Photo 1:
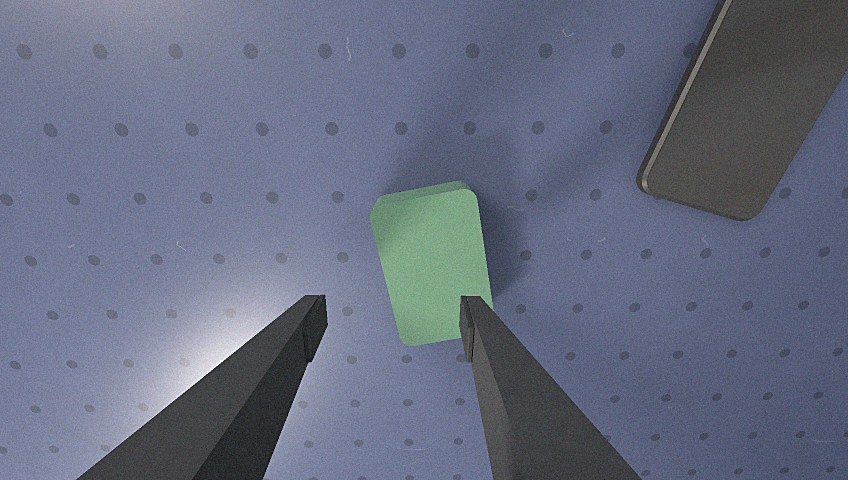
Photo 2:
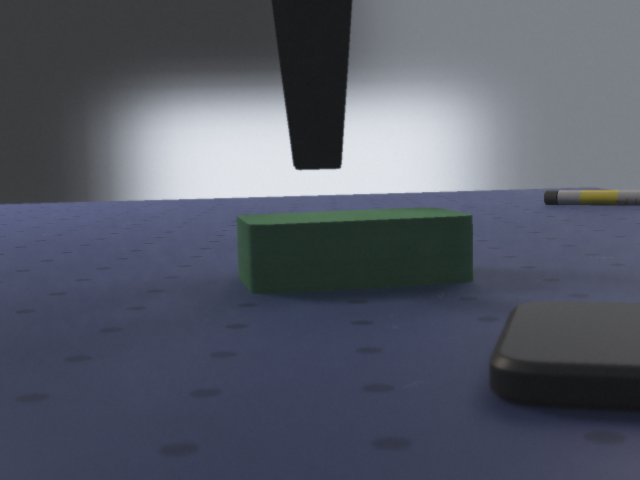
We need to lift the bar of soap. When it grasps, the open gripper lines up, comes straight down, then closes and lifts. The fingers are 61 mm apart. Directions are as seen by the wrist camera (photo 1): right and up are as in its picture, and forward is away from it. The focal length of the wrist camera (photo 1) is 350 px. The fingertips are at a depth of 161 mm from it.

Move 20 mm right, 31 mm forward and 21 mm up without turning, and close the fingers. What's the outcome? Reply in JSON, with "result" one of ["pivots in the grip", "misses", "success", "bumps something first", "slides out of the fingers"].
{"result": "success"}

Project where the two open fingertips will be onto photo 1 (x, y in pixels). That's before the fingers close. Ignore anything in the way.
(379, 260) and (490, 261)

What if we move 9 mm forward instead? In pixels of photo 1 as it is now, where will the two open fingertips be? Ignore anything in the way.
(332, 306) and (457, 306)

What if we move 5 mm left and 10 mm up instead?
(315, 287) and (448, 288)

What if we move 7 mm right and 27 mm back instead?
(324, 324) and (484, 324)
